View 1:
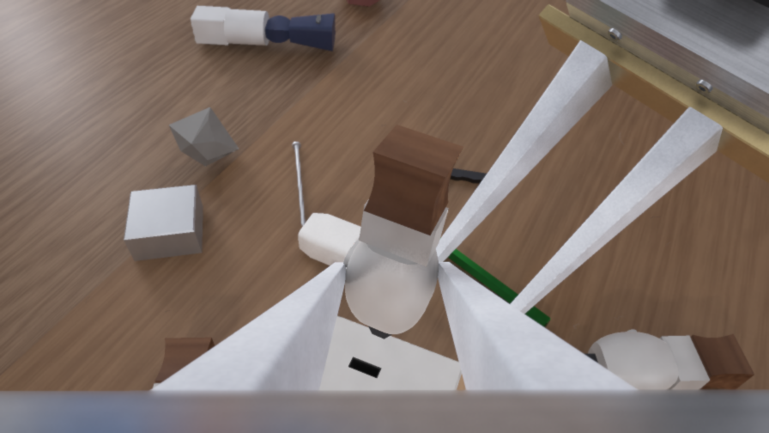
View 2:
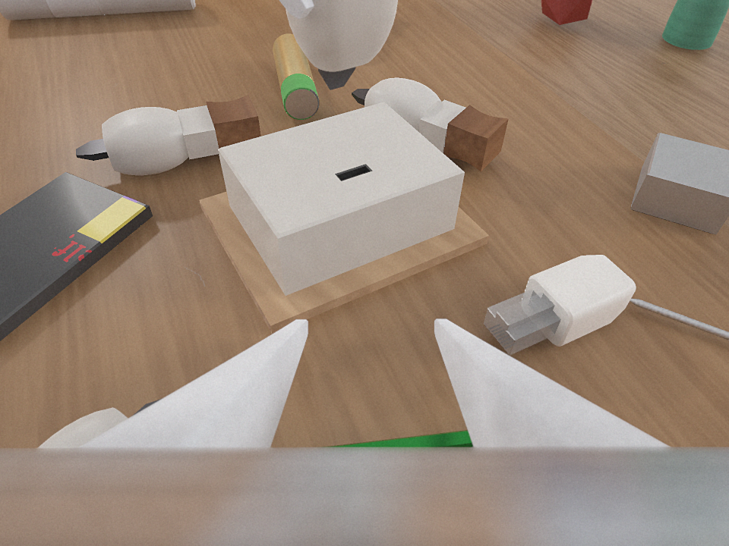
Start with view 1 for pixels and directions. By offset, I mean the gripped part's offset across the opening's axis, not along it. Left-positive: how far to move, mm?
3.7 mm

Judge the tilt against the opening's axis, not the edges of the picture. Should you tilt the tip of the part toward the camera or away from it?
away

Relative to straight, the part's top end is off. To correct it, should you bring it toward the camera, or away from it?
toward

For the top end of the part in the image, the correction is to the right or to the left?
left

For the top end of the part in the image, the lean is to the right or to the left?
right

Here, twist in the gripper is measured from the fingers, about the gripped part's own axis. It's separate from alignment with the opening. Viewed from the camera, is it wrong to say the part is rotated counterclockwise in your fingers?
Yes

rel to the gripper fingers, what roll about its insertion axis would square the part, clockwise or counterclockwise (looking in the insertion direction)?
counterclockwise

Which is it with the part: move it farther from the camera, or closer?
Move it farther from the camera, 2.7 mm.

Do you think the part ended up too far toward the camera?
Yes

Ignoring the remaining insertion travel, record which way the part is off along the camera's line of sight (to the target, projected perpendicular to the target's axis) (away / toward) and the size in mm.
Toward, 2.7 mm
